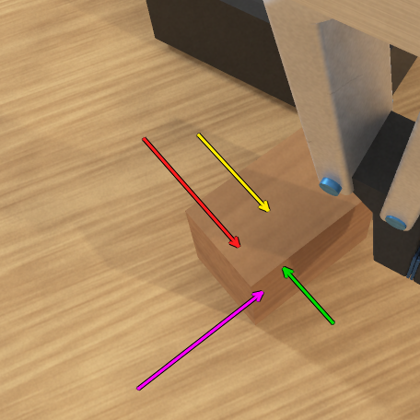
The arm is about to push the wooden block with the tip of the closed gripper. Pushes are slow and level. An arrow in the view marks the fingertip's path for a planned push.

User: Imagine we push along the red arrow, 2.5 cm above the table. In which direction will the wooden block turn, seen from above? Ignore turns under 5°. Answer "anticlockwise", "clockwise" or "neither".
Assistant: anticlockwise
